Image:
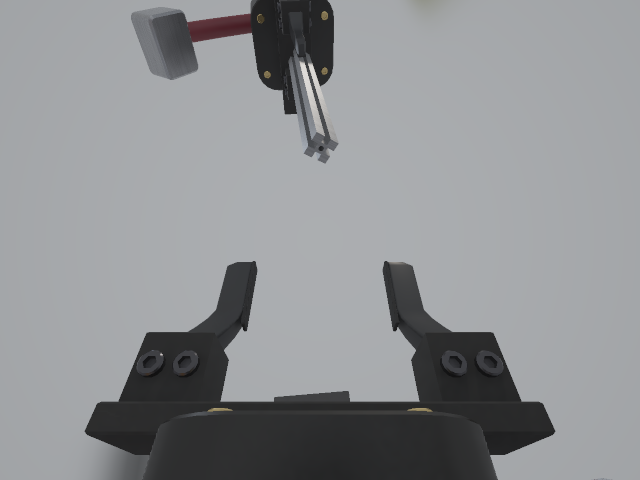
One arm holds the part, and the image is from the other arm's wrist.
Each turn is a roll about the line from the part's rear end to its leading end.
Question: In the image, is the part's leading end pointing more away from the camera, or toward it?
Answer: toward
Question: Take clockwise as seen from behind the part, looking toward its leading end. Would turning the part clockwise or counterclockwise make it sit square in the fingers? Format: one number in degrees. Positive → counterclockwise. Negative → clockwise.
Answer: -32
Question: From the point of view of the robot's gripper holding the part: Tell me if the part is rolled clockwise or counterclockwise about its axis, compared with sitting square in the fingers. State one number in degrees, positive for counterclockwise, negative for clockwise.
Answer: 32
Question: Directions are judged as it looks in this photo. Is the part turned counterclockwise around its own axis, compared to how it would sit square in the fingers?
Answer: no
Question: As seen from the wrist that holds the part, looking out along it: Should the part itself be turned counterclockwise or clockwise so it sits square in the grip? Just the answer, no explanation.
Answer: clockwise
